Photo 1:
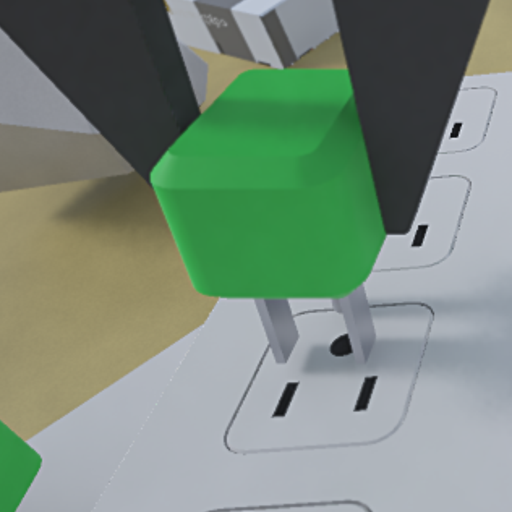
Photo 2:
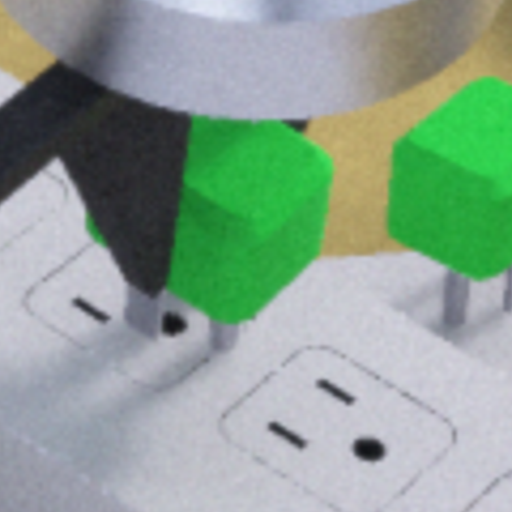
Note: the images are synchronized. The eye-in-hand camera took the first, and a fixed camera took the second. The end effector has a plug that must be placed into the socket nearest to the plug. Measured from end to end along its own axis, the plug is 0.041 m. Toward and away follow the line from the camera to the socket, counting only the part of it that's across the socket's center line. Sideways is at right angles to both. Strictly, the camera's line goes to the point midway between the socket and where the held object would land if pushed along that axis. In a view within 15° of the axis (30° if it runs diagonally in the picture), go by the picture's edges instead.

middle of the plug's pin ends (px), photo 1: [337, 329]
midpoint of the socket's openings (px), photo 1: [335, 371]
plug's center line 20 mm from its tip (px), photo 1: [310, 233]
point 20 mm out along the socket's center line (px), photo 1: [290, 277]
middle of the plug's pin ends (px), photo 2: [192, 322]
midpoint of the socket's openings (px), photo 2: [141, 305]
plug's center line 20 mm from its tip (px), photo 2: [203, 238]
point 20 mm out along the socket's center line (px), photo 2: [155, 211]
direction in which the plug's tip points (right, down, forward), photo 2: [-0.14, 0.75, 0.65]
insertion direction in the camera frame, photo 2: [-0.17, 0.81, 0.56]
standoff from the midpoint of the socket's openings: 0.8 mm
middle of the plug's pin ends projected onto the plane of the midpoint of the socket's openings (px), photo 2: [192, 326]
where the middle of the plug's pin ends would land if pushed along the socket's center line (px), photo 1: [339, 333]
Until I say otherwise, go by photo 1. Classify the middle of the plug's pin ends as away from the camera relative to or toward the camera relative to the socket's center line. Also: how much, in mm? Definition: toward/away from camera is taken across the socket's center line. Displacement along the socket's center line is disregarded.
8.4 mm away
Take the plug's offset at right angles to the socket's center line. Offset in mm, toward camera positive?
-8.4 mm
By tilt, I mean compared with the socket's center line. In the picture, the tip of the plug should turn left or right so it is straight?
right
